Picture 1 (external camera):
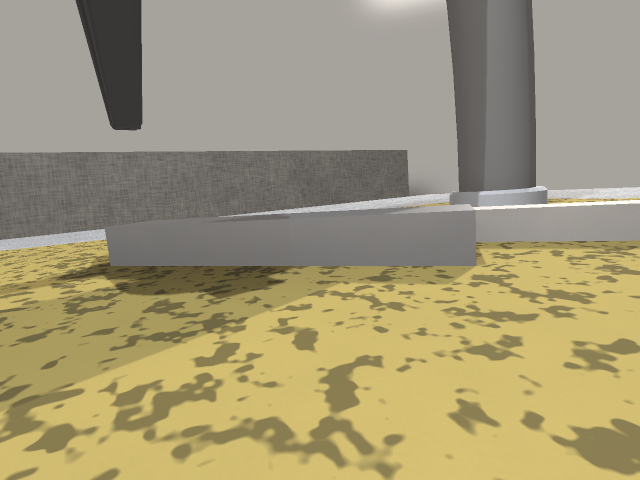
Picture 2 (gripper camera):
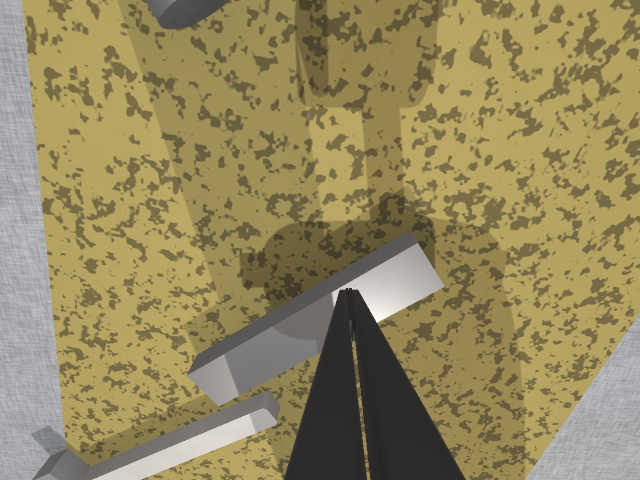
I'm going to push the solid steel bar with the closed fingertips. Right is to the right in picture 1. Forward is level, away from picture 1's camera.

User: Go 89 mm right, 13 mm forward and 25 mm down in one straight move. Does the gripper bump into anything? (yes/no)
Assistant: no
